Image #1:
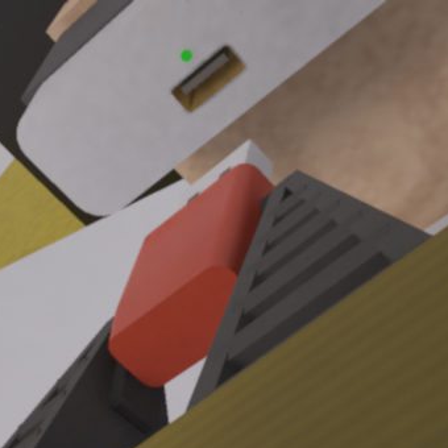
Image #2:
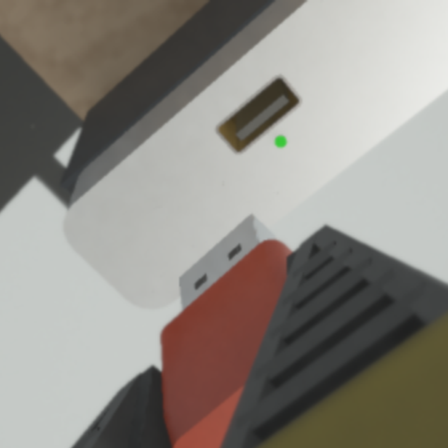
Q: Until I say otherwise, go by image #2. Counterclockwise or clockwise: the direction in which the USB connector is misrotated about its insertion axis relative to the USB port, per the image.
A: counterclockwise
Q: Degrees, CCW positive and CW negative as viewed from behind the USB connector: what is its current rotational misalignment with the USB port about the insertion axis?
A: 2°
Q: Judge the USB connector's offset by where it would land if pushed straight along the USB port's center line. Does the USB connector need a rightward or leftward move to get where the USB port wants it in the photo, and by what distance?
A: Rightward, 5 mm
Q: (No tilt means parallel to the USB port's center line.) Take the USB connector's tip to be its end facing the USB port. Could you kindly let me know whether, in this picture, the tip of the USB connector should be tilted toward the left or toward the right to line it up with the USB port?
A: The tip should be tilted toward the right.
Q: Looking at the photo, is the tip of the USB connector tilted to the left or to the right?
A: To the left.
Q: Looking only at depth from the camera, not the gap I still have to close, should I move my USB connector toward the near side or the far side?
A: Toward the near side.
